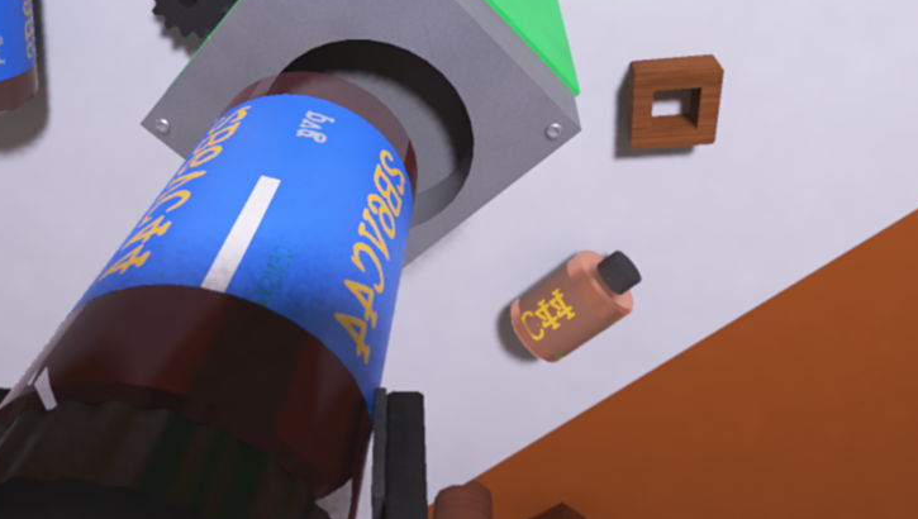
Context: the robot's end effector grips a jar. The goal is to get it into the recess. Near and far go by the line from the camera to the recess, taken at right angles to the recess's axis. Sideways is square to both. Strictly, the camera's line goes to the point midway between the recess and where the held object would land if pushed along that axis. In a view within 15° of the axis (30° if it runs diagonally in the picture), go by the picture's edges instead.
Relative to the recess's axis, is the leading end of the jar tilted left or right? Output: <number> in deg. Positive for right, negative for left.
0.0
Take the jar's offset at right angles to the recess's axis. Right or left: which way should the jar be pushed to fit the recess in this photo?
It should be pushed to the right.
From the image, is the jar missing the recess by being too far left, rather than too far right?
Yes
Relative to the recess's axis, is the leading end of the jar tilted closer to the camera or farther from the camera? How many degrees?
0.0°
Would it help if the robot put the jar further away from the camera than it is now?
No
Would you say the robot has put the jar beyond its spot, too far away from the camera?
Yes
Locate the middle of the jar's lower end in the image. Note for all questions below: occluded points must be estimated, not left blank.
(315, 167)
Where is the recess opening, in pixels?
(365, 144)
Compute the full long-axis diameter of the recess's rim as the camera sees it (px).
217 px
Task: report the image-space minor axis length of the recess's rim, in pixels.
190 px
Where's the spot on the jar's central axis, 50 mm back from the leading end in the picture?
(270, 270)
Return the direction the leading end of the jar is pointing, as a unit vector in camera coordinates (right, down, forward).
[0.12, -0.56, 0.82]
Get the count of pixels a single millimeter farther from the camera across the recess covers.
2.9
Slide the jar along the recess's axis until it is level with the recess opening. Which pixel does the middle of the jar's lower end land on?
(321, 154)
